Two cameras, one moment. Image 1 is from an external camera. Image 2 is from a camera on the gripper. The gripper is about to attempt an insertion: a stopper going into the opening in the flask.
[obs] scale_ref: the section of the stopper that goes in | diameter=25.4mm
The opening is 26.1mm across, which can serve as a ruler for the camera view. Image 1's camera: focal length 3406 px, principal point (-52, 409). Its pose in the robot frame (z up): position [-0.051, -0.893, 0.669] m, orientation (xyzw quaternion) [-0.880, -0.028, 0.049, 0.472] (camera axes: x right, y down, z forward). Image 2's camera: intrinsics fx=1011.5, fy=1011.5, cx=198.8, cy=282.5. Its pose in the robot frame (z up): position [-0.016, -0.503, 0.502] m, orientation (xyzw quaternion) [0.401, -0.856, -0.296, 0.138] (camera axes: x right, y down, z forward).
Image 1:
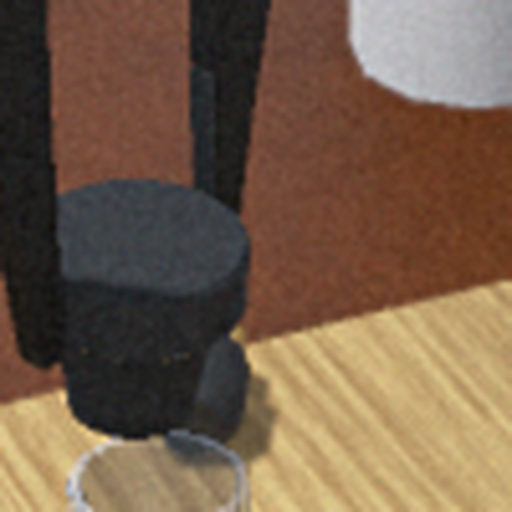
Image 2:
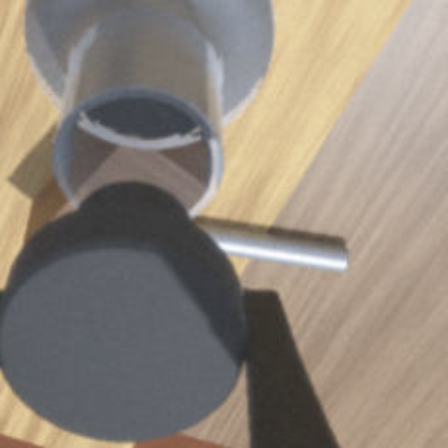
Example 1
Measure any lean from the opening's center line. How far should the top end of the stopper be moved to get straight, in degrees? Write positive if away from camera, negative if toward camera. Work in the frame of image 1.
+4°
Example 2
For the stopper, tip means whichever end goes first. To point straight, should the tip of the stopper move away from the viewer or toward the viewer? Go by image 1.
toward
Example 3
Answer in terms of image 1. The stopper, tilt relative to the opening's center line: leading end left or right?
left
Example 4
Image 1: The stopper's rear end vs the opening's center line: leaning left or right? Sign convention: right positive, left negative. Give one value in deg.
+4
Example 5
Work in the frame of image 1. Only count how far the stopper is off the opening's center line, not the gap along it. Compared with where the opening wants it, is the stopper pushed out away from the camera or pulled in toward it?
Pushed out
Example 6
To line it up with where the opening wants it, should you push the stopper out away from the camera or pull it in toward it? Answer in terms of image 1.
Pull in
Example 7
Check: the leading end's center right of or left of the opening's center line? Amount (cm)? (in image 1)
0.4 cm left
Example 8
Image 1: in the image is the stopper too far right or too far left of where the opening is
too far left
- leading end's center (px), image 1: (130, 400)
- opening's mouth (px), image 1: (158, 480)
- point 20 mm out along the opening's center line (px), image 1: (155, 377)
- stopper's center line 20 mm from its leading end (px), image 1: (135, 300)
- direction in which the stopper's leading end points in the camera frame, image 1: [0.00, 0.80, 0.60]
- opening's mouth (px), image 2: (137, 164)
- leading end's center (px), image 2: (132, 236)
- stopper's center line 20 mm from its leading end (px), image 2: (125, 303)
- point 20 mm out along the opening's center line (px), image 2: (131, 231)
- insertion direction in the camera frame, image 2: [0.00, -0.62, 0.79]
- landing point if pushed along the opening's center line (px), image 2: (136, 194)
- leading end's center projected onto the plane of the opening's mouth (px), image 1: (133, 465)
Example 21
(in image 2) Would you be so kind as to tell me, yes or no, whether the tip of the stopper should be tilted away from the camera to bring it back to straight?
No
